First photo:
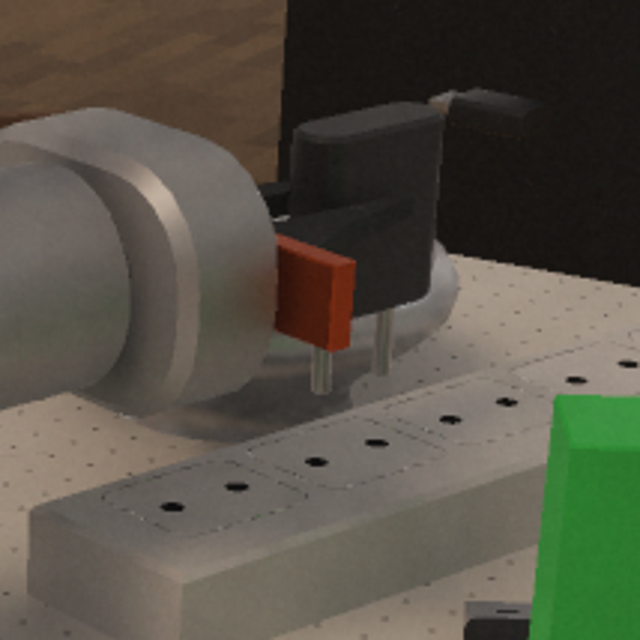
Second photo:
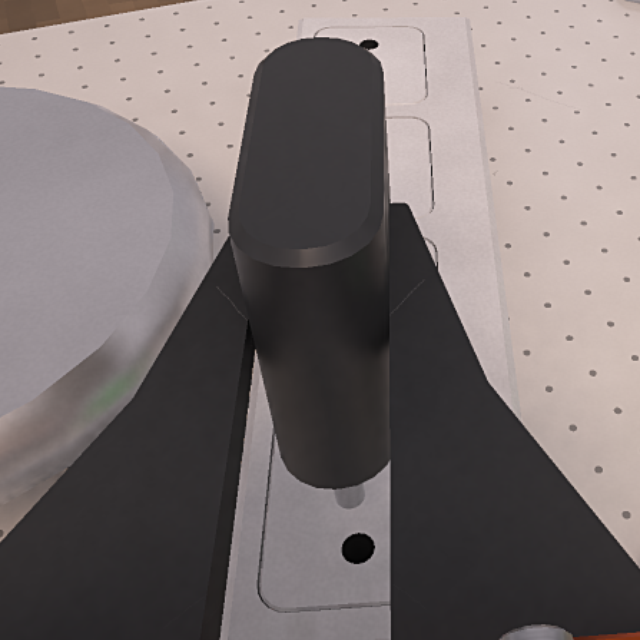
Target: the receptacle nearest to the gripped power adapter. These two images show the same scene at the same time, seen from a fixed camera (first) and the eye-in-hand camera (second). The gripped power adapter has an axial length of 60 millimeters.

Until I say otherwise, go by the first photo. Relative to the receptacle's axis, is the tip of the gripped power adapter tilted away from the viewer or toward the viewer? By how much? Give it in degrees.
0 deg
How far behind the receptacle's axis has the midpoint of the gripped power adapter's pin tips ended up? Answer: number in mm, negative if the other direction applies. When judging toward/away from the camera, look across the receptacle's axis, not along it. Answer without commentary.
-0.3
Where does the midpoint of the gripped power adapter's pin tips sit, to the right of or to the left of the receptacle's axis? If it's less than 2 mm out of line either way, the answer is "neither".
neither
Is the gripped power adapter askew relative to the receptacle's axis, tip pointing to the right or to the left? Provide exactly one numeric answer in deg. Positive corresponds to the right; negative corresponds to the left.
0
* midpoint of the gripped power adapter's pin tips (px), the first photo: [350, 383]
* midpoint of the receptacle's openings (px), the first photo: [346, 452]
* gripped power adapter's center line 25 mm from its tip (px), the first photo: [358, 275]
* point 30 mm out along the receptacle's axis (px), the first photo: [356, 325]
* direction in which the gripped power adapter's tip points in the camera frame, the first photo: [0.00, 0.89, 0.46]
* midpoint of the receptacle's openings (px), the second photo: [359, 495]
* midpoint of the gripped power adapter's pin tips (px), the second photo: [351, 441]
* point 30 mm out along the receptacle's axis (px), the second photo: [345, 386]
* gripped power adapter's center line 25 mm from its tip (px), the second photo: [338, 337]
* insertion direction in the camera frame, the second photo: [-0.04, 0.71, 0.70]
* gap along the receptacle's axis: 16.6 mm
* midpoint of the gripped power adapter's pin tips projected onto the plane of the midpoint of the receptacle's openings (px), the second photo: [359, 497]
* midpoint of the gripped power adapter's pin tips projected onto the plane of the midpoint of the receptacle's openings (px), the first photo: [345, 452]
